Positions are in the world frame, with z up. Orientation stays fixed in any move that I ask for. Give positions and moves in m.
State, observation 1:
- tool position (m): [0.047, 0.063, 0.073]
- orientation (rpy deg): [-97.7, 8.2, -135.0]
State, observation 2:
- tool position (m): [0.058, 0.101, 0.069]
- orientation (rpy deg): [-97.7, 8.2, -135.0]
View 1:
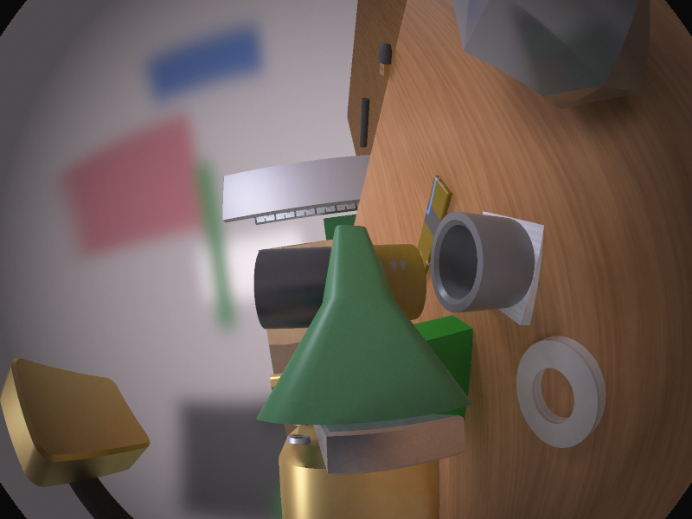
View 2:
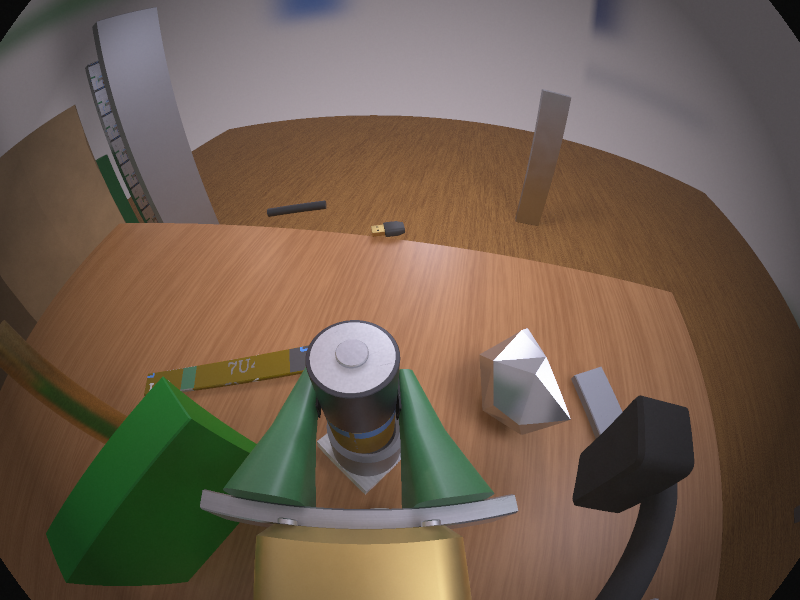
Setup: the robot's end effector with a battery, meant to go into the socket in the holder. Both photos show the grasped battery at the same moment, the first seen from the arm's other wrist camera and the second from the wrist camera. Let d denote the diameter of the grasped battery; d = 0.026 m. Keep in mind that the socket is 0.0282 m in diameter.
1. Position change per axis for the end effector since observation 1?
[0.011, 0.038, -0.004]
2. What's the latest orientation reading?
[-97.7, 8.2, -135.0]
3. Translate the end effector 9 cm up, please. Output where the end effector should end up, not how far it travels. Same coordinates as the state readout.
[0.058, 0.101, 0.159]
